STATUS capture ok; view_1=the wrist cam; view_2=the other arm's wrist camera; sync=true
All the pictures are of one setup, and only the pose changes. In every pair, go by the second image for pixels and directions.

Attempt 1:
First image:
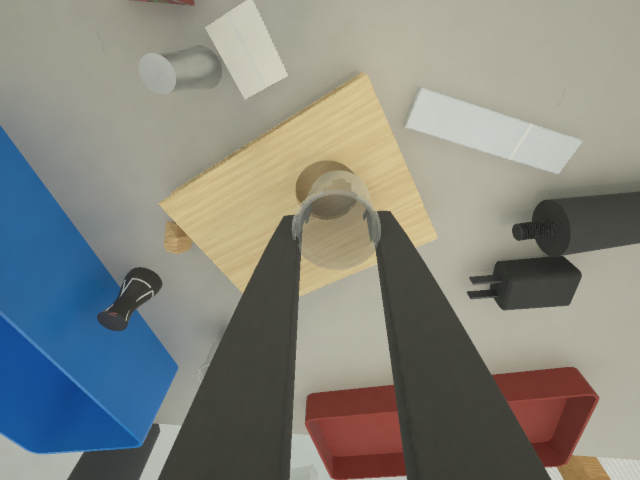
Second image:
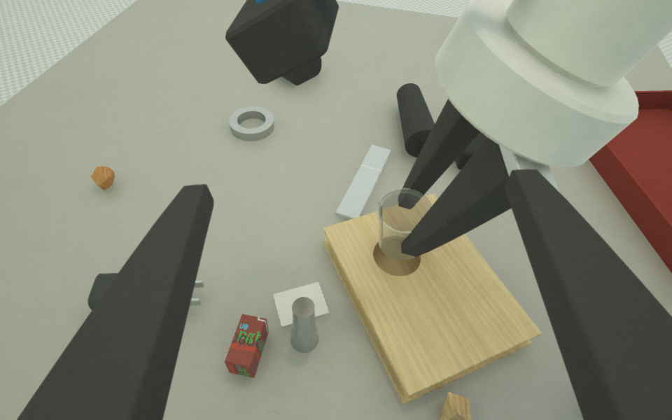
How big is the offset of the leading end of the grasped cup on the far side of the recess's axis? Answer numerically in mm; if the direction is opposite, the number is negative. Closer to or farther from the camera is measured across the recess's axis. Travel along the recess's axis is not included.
6.0
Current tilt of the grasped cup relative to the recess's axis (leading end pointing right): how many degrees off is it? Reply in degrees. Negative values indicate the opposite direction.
4
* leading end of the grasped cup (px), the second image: x=400, y=241
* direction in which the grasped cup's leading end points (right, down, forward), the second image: [0.05, 0.60, 0.80]

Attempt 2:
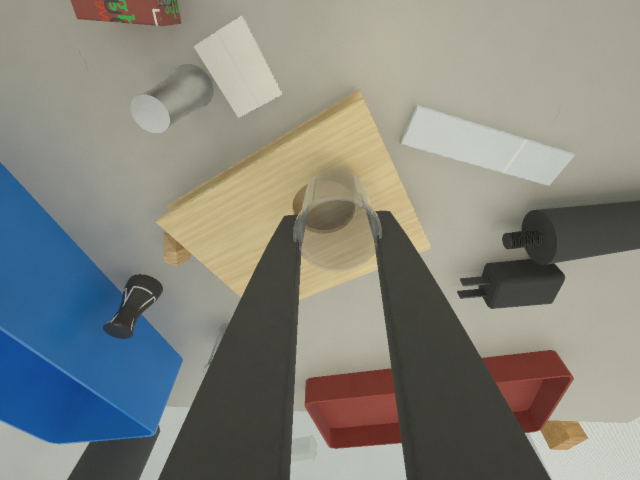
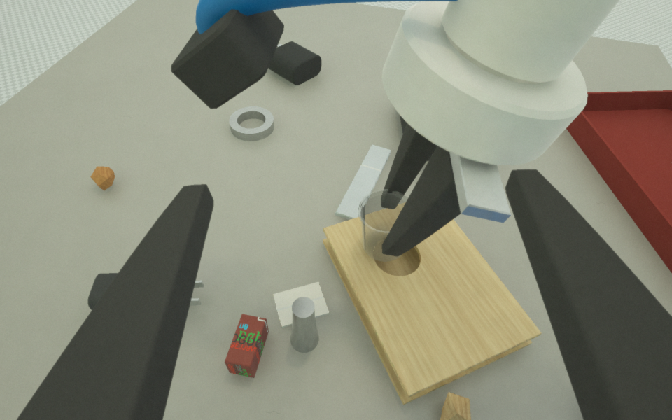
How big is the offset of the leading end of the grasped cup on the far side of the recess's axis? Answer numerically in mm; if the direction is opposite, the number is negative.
4.0
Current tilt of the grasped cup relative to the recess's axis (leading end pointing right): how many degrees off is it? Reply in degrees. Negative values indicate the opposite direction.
5
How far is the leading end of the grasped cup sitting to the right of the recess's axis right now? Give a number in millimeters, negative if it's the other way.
-10.4
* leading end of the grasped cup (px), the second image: x=384, y=243
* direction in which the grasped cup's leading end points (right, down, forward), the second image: [0.06, 0.63, 0.78]
